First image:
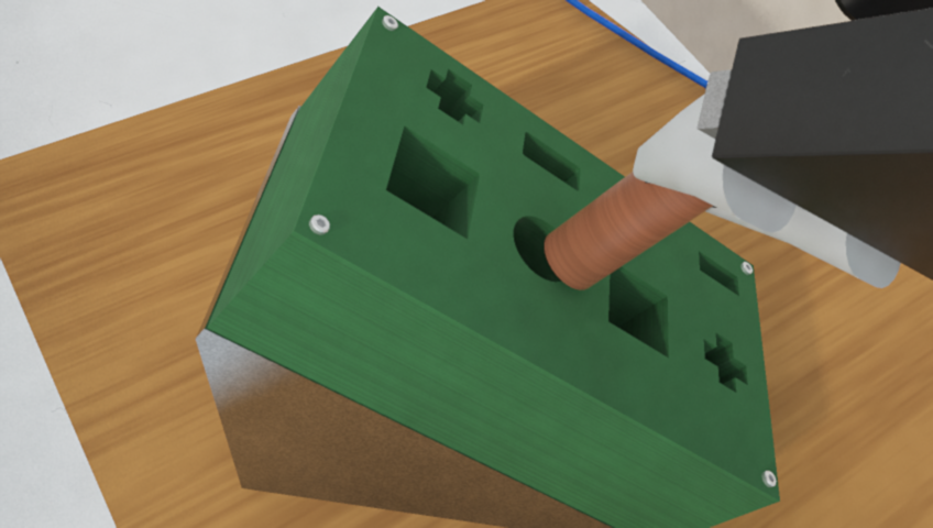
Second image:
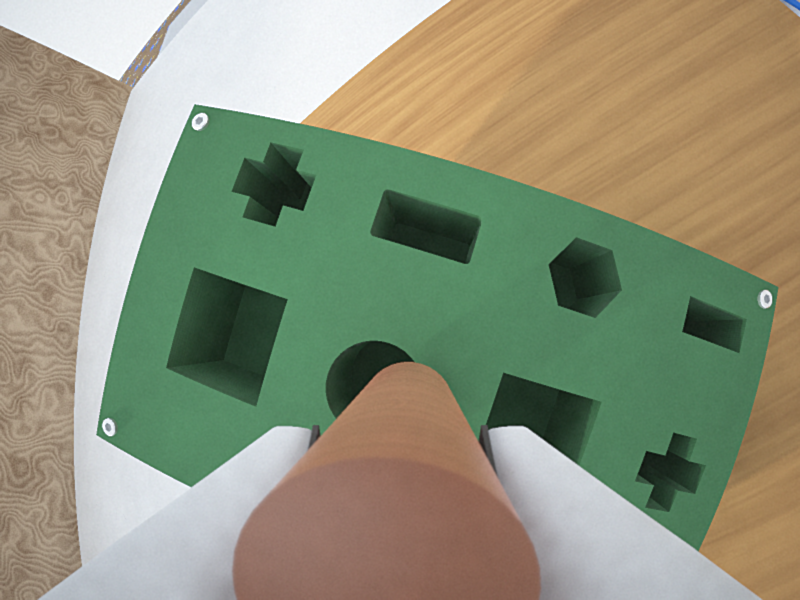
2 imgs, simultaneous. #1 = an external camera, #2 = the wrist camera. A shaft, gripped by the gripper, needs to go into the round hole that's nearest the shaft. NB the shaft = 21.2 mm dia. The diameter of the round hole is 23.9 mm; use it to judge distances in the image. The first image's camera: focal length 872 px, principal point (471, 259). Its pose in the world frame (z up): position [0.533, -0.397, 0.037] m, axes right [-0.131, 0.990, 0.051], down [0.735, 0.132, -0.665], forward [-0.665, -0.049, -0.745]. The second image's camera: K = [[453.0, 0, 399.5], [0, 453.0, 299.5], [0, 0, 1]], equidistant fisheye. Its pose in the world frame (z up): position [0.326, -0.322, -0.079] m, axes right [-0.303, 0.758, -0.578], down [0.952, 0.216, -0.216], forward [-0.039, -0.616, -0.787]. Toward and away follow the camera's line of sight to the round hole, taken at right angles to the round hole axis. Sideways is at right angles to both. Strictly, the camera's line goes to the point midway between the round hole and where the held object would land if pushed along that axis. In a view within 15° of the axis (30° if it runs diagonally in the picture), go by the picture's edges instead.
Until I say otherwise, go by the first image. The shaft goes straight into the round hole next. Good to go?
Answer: No. Shift the shaft 8.0 mm up in the image and 4.2 mm toward the camera. Then slide it straight in.
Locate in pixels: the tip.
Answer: (569, 260)
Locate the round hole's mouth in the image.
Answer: (543, 248)
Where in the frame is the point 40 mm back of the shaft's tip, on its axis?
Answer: (664, 193)
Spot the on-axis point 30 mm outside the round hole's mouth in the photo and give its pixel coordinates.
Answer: (608, 197)
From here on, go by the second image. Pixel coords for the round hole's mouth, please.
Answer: (374, 390)
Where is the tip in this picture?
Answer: (408, 406)
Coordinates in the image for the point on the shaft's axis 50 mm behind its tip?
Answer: (399, 473)
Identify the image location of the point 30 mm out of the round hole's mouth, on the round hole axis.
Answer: (352, 412)
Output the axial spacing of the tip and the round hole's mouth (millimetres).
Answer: 2.4 mm
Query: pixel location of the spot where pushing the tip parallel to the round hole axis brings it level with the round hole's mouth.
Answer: (408, 405)
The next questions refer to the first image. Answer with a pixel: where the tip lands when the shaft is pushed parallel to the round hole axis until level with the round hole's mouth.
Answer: (564, 263)
